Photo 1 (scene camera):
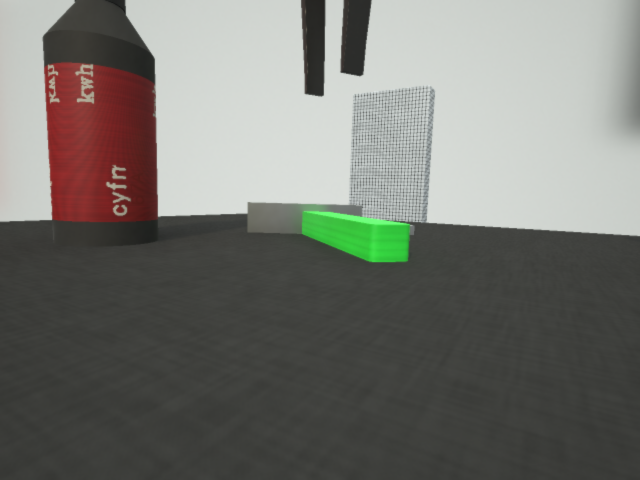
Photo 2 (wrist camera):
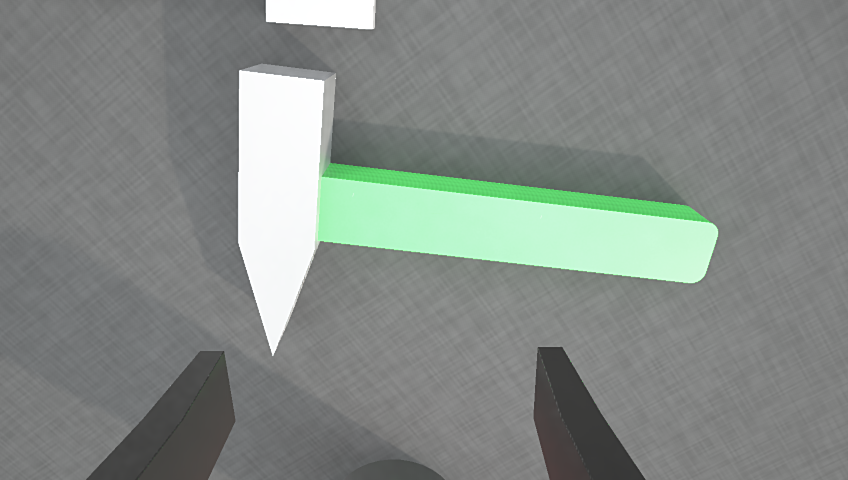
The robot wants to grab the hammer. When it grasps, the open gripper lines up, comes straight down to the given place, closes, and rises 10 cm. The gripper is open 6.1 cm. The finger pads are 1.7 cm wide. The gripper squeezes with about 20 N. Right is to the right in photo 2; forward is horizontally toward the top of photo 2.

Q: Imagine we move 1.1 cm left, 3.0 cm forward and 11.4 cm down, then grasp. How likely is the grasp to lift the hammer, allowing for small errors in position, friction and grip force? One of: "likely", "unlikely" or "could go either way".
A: unlikely

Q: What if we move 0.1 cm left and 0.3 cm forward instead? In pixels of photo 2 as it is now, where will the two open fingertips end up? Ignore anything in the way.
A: [224, 375] and [532, 371]

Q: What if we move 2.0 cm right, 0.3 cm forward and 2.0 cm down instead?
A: [342, 325] and [607, 321]

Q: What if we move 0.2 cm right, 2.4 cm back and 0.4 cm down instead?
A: [255, 468] and [532, 466]

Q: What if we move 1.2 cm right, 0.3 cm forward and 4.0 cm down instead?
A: [324, 286] and [557, 282]

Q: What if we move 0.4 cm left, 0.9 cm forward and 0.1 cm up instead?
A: [201, 352] and [518, 348]
